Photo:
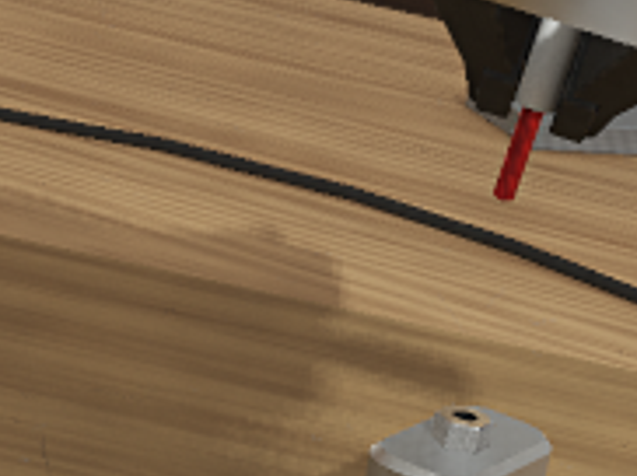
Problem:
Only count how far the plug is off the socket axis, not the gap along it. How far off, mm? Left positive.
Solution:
1.2 mm
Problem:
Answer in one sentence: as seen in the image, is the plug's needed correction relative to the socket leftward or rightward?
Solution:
Its needed correction is rightward.
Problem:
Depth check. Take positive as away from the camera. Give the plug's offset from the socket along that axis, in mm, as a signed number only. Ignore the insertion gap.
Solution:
+6.1
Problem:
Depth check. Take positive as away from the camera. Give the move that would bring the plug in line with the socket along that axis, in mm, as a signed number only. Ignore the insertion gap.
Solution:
-6.1
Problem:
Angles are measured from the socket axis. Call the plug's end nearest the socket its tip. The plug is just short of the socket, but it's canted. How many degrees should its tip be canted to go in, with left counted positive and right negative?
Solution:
-7°
